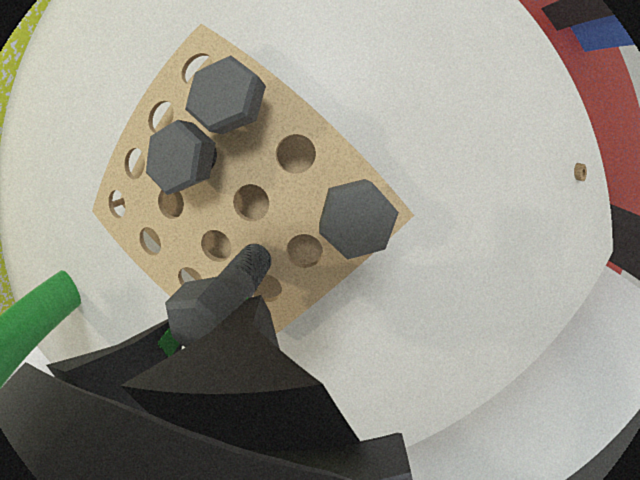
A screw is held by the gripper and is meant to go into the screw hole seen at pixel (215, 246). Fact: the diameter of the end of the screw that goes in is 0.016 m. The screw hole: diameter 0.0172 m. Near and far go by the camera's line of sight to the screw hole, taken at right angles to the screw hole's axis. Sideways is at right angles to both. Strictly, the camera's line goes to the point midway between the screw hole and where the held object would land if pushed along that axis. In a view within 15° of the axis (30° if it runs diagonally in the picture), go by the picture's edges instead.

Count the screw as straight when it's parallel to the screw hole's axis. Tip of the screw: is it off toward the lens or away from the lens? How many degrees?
Toward the lens, 6°

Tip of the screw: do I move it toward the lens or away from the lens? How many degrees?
Away from the lens, 6°

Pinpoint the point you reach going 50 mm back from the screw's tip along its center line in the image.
(204,329)

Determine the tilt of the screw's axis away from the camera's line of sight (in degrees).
34°

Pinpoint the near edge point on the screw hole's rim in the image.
(224,234)

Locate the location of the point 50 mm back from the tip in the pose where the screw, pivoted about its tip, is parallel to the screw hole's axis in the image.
(217,328)

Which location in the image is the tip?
(256,257)

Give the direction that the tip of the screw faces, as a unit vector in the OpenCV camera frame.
[0.10, -0.37, 0.92]

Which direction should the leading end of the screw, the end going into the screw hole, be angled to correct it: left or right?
left

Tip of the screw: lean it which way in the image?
Left

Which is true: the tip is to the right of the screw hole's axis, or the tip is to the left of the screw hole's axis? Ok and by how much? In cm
right, 1.91 cm

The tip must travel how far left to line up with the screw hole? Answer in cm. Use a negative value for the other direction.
1.91
